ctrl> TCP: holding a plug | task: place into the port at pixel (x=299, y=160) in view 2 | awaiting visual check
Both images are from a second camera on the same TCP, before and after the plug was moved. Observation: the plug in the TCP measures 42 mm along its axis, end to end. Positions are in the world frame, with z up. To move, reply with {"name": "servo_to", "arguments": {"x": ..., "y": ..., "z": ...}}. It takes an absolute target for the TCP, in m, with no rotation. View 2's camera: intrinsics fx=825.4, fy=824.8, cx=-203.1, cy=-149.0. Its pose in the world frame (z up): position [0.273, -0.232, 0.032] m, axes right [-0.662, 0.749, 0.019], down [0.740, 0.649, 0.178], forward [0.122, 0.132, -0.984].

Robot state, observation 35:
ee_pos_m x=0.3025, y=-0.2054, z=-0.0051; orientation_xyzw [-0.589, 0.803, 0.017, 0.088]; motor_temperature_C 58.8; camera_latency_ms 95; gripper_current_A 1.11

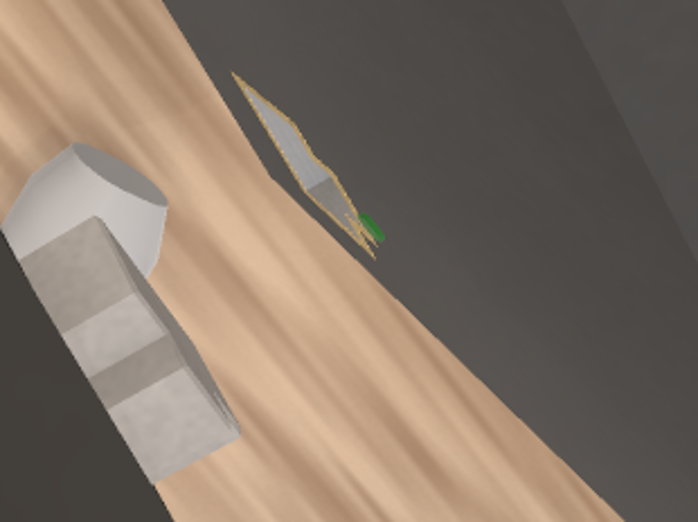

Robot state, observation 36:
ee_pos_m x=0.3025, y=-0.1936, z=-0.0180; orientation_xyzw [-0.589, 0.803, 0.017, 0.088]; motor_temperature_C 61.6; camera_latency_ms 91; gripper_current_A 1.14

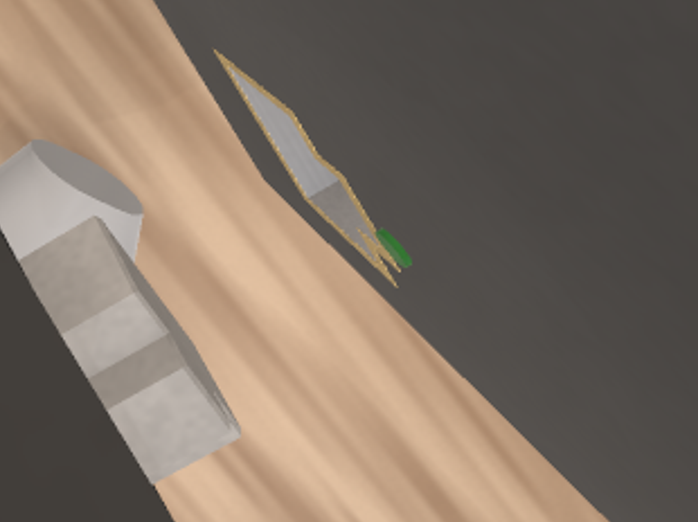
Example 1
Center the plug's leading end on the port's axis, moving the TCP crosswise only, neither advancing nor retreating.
{"name": "servo_to", "arguments": {"x": 0.3026, "y": -0.1934, "z": -0.0236}}
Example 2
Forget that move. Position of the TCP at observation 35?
x=0.3025, y=-0.2054, z=-0.0051
